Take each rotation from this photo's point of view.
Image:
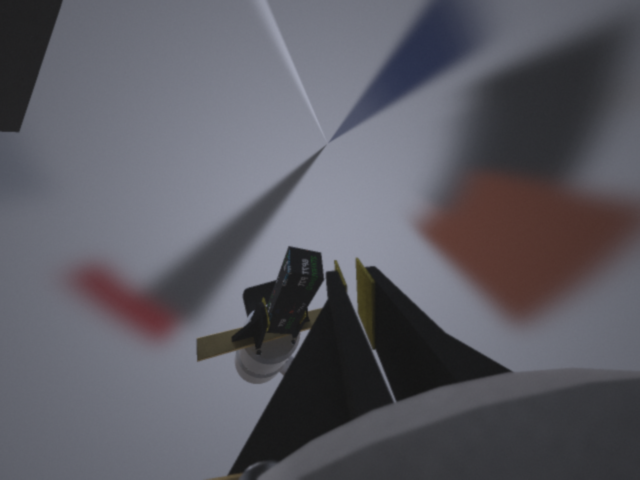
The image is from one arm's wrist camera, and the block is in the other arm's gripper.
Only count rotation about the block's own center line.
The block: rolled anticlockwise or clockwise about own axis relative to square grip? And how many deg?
19° clockwise
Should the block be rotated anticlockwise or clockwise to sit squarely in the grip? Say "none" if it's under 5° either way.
Anticlockwise
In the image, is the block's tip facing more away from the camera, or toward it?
Toward
